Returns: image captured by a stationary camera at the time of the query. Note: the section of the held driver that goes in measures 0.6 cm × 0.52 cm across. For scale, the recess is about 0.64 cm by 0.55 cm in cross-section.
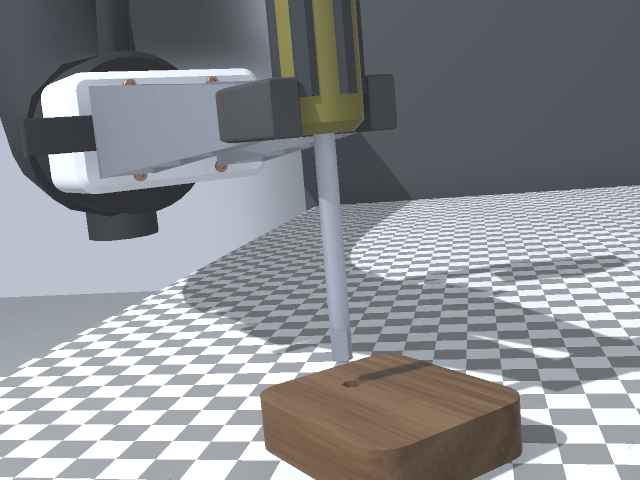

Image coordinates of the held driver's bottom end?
(342, 359)
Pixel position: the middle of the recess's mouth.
(352, 383)
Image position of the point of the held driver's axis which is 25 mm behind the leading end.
(335, 275)
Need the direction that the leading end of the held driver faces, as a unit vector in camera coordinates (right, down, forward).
[0.09, 0.99, 0.14]
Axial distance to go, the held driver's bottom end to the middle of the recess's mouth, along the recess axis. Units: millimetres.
7.0 mm
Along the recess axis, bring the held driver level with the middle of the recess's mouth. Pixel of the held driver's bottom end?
(344, 383)
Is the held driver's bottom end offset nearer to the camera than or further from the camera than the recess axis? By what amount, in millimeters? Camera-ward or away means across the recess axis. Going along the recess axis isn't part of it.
1.1 mm further
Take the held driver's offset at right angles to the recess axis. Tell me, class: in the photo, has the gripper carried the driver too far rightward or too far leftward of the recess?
It has carried it too far leftward.
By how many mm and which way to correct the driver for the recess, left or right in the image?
2.2 mm right
